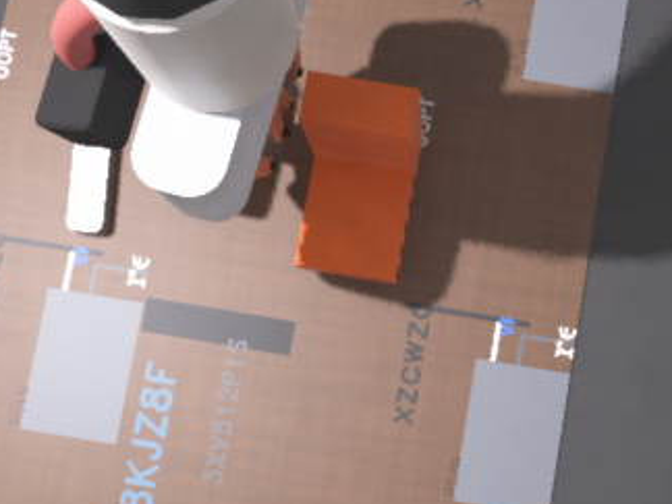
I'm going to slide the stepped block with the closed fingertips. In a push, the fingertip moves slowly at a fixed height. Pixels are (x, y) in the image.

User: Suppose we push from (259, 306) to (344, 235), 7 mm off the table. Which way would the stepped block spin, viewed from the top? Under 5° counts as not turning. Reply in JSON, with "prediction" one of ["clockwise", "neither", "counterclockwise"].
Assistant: {"prediction": "counterclockwise"}
